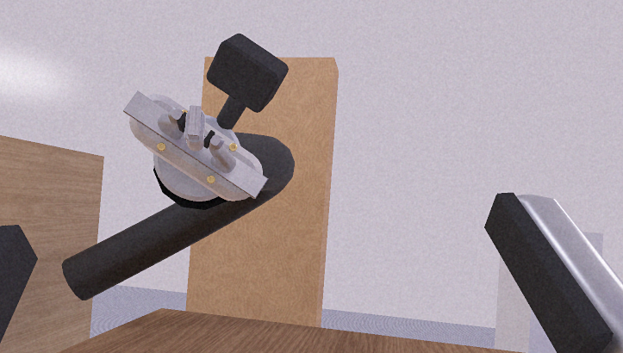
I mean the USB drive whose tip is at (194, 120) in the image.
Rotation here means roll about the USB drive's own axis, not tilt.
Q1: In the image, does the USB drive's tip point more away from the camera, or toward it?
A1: toward

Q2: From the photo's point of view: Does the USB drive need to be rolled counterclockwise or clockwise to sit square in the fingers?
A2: clockwise
